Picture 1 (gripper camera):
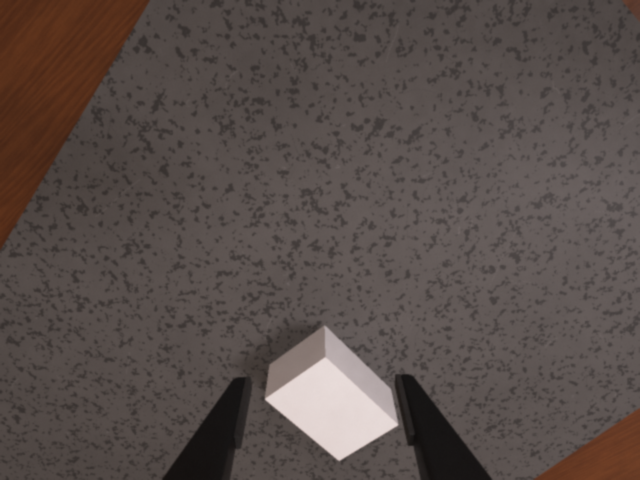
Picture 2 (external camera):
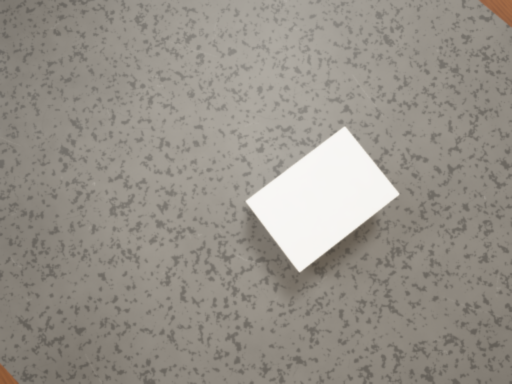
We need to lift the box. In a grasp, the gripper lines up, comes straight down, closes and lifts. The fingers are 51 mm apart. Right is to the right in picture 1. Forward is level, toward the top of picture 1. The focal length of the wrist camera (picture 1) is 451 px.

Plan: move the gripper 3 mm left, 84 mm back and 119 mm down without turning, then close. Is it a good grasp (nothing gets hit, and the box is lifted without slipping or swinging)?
No
